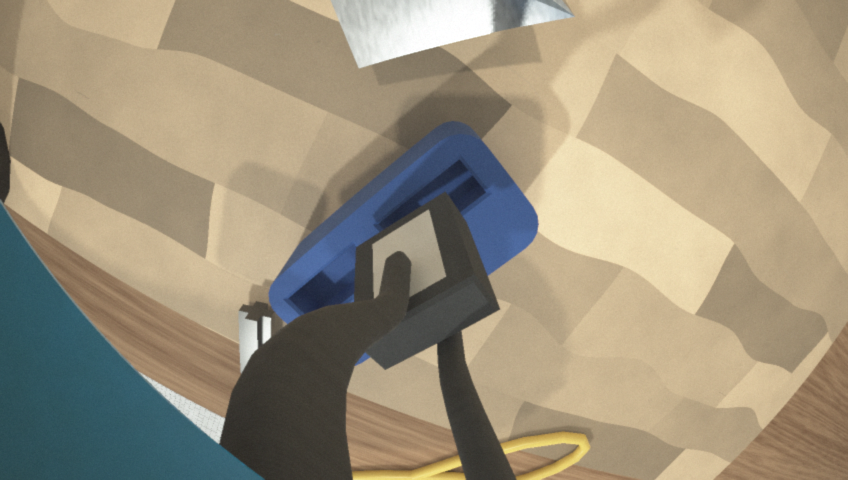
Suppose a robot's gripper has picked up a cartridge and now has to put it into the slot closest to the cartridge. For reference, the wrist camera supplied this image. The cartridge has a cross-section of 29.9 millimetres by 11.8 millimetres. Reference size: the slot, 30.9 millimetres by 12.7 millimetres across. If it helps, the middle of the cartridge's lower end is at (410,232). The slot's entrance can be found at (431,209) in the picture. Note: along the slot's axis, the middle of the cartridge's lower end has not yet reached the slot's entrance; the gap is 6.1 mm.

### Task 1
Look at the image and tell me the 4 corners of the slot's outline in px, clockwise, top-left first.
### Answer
(377,225), (459,159), (486,193), (405,255)
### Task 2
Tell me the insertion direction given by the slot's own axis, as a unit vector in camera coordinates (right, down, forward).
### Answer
[0.00, -0.38, 0.93]
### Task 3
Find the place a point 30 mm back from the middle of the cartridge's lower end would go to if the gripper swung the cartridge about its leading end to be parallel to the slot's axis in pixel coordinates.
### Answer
(406,282)
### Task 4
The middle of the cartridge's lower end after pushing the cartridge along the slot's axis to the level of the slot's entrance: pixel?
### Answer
(411,225)
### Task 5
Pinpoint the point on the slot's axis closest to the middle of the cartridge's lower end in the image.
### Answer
(432,216)
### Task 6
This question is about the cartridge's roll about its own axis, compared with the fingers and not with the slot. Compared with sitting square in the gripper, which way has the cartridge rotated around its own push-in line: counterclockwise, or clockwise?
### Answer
It has rotated clockwise, by 4 degrees.
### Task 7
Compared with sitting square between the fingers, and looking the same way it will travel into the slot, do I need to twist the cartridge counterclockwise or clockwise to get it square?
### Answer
counterclockwise
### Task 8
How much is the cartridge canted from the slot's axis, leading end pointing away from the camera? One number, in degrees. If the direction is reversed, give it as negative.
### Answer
-10
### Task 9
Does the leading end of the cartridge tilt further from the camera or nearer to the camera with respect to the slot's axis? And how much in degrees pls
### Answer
nearer, 10°
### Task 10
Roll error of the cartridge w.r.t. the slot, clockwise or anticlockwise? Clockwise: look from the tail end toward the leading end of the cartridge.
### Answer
clockwise
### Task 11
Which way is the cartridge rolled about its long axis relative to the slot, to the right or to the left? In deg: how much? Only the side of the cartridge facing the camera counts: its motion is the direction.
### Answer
right, 7°
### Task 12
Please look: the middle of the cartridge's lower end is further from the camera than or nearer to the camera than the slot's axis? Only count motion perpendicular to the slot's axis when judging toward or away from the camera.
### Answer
further
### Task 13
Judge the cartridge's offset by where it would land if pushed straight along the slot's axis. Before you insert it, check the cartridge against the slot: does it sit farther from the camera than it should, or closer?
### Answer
Farther
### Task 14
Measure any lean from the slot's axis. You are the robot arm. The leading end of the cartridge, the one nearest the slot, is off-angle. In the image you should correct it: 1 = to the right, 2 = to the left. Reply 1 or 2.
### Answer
1
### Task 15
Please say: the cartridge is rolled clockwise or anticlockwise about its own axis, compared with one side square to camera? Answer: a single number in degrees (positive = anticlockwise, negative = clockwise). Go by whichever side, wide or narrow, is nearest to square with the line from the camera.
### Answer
+25
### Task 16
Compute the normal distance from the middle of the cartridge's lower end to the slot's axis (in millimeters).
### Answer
7.8 mm
